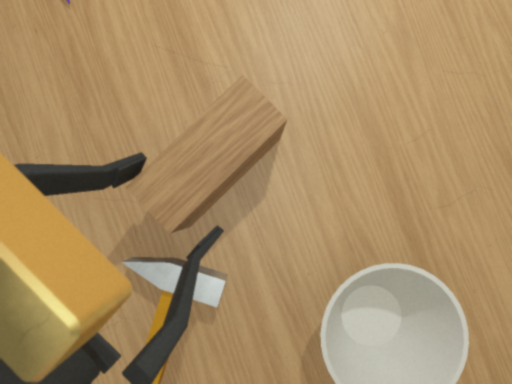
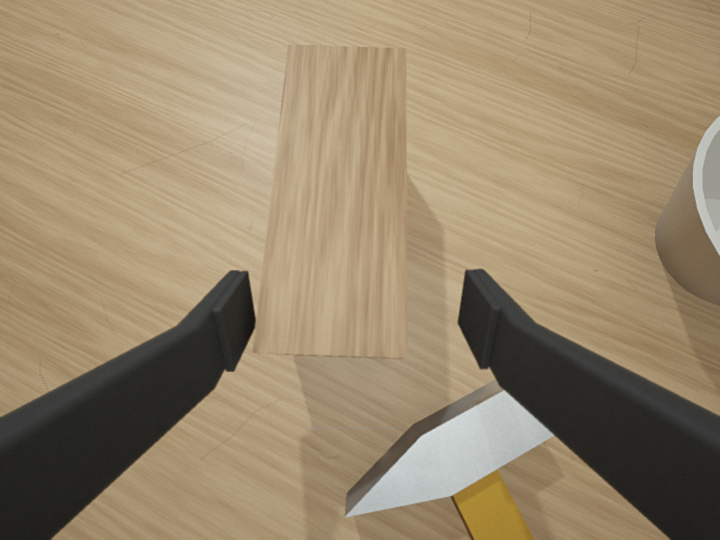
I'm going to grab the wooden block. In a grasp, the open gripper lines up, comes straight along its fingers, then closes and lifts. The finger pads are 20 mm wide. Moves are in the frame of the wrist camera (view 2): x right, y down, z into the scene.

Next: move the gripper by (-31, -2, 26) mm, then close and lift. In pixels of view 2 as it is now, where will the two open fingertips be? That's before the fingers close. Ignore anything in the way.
(197, 288) and (364, 287)

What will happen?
A finger hits the wooden block on the way in.

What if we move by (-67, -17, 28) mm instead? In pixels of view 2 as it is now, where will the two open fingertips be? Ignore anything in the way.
(110, 251) and (275, 250)

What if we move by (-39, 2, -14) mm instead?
(96, 309) and (337, 307)

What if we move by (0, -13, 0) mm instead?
(253, 258) and (460, 257)

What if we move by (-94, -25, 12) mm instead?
(3, 224) and (190, 223)
